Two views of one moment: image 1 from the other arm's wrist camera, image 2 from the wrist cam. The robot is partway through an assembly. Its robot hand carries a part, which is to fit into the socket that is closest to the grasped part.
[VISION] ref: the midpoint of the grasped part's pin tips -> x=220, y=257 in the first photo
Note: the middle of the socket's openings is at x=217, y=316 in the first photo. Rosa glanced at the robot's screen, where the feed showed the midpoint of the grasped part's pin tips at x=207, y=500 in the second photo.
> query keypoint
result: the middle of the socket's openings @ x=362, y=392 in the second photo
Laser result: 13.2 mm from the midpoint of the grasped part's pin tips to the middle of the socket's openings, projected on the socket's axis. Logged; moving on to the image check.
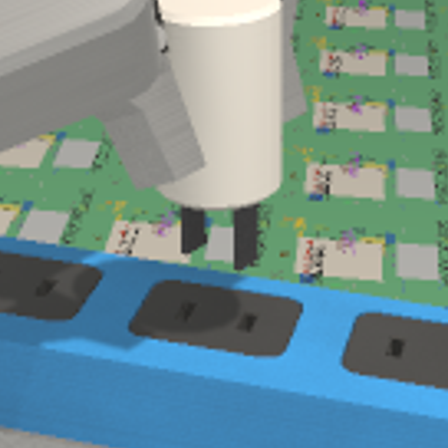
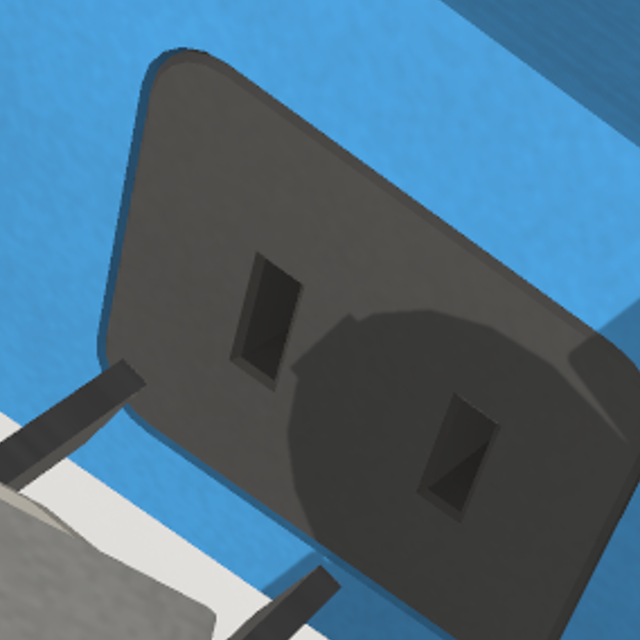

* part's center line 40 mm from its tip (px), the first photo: x=215, y=61
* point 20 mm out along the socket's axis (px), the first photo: x=222, y=226
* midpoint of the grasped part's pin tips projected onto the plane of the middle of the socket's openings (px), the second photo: x=363, y=394
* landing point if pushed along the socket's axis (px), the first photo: x=216, y=316
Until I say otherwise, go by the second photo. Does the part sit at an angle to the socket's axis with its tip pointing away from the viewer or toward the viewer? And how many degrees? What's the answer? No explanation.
away, 2°
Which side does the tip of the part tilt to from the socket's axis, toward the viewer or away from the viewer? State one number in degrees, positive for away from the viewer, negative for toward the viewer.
+2
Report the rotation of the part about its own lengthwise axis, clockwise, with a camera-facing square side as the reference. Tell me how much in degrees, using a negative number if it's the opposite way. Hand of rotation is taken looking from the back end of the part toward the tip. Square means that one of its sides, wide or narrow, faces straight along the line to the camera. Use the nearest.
0
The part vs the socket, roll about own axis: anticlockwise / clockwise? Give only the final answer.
clockwise
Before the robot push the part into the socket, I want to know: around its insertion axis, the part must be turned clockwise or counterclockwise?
Counterclockwise
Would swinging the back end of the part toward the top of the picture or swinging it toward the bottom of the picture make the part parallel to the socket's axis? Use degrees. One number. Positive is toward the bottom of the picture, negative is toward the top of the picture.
-4
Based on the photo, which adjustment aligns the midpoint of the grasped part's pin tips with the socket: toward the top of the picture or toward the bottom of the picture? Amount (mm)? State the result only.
up, 0.1 mm
